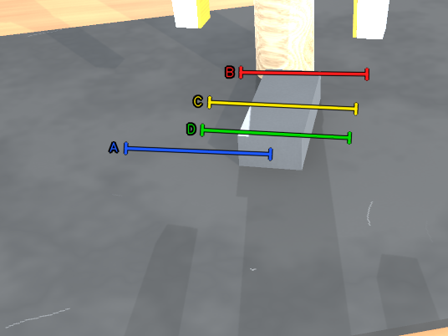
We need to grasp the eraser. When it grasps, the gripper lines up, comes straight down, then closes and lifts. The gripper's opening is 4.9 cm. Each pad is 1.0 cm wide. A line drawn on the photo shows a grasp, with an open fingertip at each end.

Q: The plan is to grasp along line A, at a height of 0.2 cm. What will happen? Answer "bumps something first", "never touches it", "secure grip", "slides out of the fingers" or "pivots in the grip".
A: bumps something first
